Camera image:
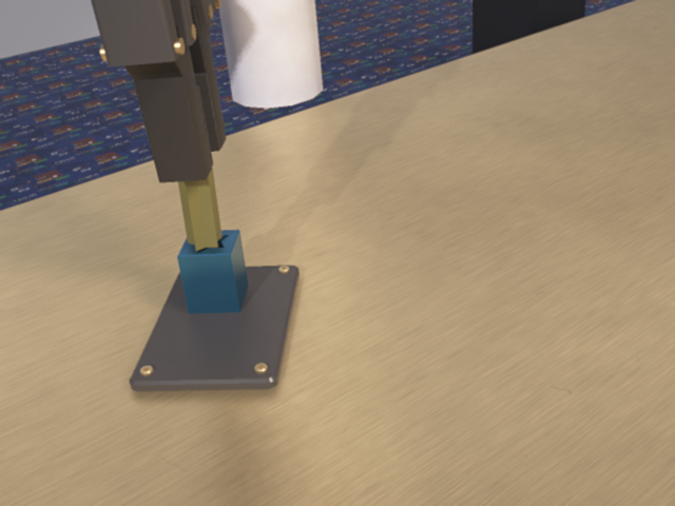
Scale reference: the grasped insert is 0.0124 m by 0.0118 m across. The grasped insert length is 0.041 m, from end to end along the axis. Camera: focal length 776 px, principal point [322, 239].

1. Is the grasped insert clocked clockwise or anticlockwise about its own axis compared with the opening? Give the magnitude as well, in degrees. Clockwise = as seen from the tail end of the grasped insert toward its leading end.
0.0°
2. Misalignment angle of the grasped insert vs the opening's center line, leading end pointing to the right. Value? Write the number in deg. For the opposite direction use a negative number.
-1.6
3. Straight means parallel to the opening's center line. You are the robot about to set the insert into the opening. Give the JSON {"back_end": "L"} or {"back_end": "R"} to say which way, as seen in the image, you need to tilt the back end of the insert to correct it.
{"back_end": "L"}
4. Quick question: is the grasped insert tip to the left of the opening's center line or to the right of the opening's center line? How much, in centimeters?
Left, 0.12 cm
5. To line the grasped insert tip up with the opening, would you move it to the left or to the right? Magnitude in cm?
Right, 0.12 cm
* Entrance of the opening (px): [209, 242]
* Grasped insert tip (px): [205, 243]
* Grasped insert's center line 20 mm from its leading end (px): [198, 192]
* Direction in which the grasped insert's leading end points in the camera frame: [0.06, 0.89, 0.46]
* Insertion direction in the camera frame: [0.09, 0.88, 0.47]
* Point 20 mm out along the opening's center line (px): [200, 191]
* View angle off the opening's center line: 62.6°
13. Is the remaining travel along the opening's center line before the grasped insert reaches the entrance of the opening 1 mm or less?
Yes
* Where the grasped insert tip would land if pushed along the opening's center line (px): [205, 244]
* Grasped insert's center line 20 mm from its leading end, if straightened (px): [196, 192]
